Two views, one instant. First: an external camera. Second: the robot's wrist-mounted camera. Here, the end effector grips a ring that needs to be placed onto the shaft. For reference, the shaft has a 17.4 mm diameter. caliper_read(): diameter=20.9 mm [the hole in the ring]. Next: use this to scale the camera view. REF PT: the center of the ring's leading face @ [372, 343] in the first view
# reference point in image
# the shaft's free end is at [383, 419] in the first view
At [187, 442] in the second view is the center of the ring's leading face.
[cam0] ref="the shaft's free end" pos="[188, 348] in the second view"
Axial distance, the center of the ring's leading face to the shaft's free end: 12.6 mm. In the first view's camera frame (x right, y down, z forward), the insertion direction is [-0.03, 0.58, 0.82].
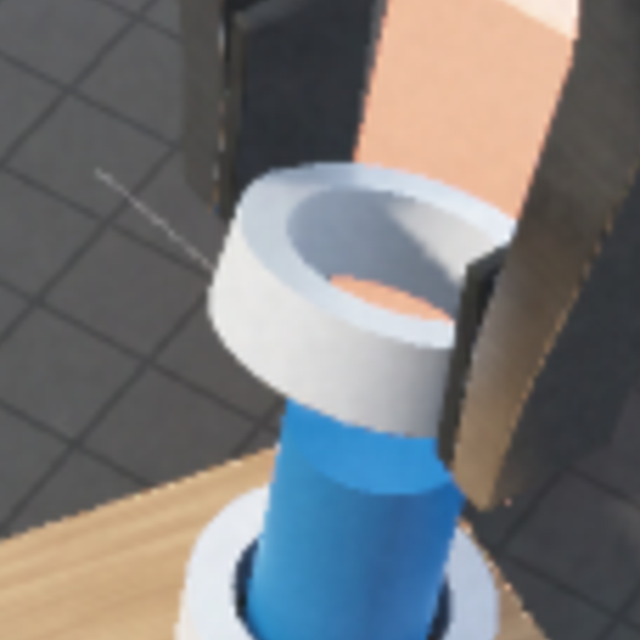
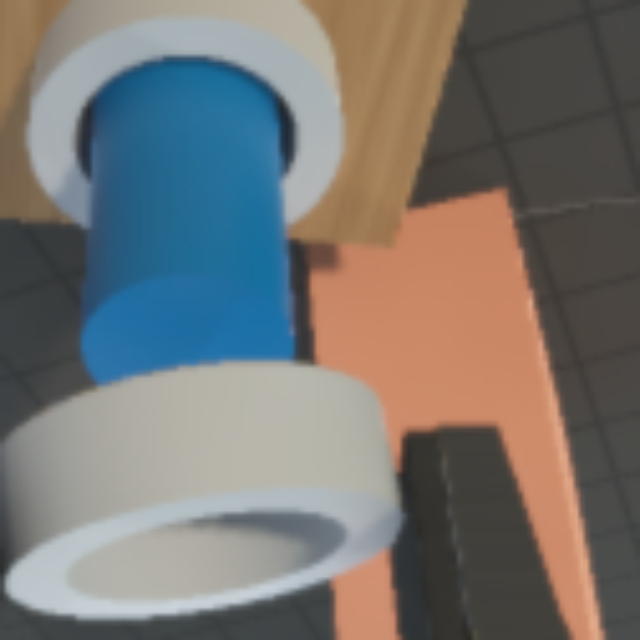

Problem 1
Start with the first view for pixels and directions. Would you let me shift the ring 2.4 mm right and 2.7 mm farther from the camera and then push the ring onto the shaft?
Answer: No. Tilt the ring's rear end 6° left and 19° closer to the camera, pivoting on its leading end. Then make that move, and slide it straight on.
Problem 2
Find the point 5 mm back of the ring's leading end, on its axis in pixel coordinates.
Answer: [389, 294]
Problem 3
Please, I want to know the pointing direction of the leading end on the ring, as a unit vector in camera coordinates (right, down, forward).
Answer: [-0.21, 0.77, 0.60]
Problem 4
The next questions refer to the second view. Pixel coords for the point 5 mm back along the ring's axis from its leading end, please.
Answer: [197, 505]
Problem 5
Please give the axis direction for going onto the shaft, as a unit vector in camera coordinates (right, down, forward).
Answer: [0.00, -0.82, 0.58]
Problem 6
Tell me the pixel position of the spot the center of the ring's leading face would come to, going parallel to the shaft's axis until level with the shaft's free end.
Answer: [185, 318]
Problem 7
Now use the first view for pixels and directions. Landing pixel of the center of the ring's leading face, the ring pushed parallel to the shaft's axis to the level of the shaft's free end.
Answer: [351, 436]
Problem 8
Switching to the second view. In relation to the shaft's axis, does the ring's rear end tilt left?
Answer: No
